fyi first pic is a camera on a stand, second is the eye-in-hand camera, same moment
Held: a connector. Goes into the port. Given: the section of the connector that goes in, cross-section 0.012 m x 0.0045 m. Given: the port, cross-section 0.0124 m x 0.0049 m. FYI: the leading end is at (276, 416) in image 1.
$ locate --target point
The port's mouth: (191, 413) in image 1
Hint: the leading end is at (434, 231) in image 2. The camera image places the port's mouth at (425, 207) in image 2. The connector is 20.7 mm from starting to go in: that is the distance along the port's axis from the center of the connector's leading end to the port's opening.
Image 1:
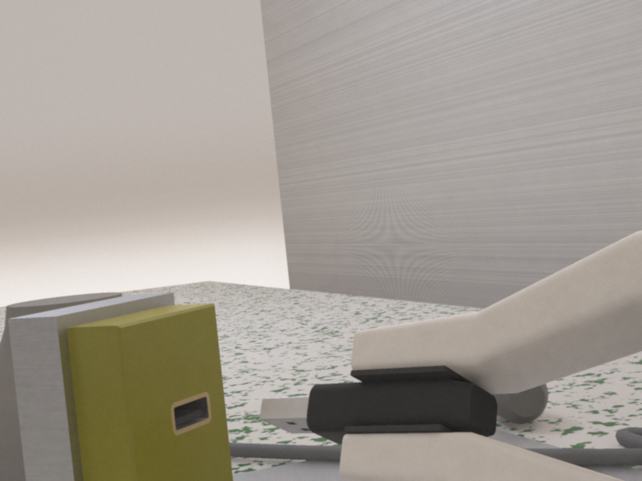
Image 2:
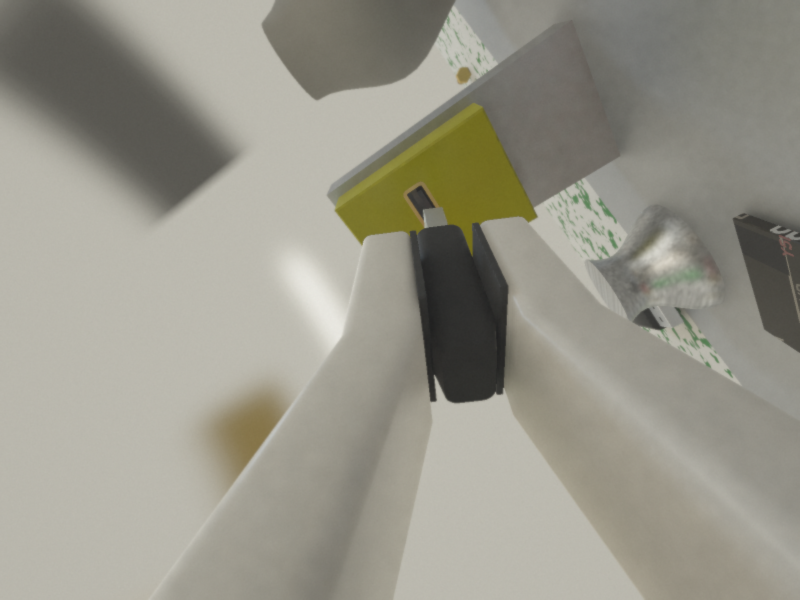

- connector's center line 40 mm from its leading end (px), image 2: (462, 345)
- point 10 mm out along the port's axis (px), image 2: (428, 219)
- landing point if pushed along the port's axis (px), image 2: (426, 204)
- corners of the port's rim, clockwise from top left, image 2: (406, 194), (421, 184), (444, 220), (429, 229)

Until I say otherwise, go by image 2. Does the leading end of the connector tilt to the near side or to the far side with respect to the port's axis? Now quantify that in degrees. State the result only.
near side, 4°

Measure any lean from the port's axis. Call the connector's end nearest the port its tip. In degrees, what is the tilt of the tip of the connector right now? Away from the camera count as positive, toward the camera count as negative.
-4°
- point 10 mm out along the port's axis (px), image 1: (231, 413)
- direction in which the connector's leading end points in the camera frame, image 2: [-0.04, -0.58, 0.81]
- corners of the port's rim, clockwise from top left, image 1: (173, 407), (206, 395), (208, 418), (175, 431)
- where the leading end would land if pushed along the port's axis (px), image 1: (193, 416)
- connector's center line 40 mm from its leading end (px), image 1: (453, 411)

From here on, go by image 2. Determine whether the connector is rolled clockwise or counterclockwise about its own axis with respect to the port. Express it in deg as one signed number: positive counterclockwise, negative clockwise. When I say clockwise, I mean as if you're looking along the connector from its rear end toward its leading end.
-27

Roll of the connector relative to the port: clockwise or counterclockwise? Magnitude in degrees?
clockwise, 27°

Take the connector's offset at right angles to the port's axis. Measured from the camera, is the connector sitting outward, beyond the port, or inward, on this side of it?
Inward
